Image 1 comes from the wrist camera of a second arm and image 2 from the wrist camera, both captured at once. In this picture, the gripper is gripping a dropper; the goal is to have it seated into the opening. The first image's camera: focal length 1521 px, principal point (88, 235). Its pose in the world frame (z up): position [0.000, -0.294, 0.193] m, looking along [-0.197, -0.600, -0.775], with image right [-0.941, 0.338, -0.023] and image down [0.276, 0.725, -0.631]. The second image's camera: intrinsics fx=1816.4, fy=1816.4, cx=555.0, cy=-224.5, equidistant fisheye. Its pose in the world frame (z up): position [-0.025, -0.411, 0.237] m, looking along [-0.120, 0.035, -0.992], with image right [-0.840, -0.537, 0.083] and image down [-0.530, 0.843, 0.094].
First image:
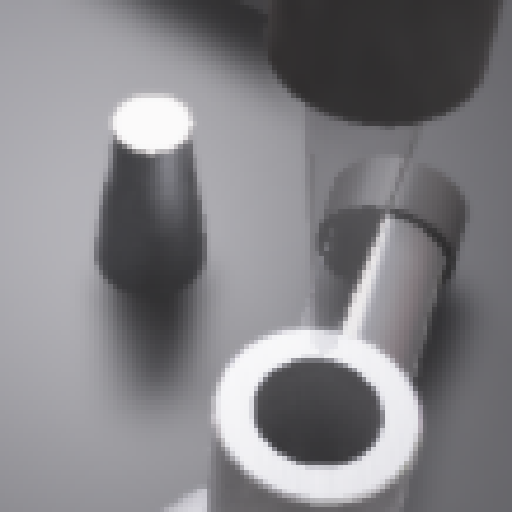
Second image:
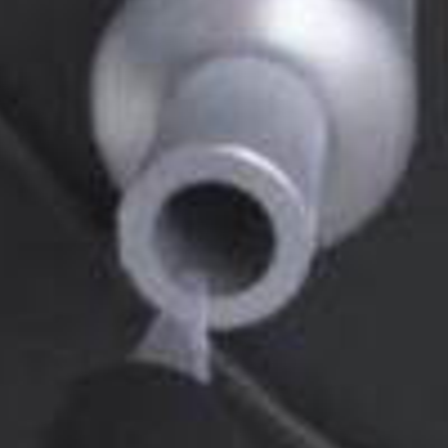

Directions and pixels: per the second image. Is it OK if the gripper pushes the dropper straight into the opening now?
Yes. It's lined up and straight, so push it straight in.
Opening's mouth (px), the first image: (317, 410)
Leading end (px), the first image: (324, 344)
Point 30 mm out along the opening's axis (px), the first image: (357, 180)
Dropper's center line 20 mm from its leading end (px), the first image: (353, 179)
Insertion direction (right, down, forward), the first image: [0.02, 0.63, 0.78]
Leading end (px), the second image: (194, 281)
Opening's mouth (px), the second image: (213, 239)
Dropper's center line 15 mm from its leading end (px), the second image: (174, 351)
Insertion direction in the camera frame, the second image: [-0.08, -0.09, 0.99]
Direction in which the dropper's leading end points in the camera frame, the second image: [-0.09, -0.09, 0.99]
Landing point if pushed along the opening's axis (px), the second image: (206, 238)
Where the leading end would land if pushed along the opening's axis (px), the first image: (312, 415)
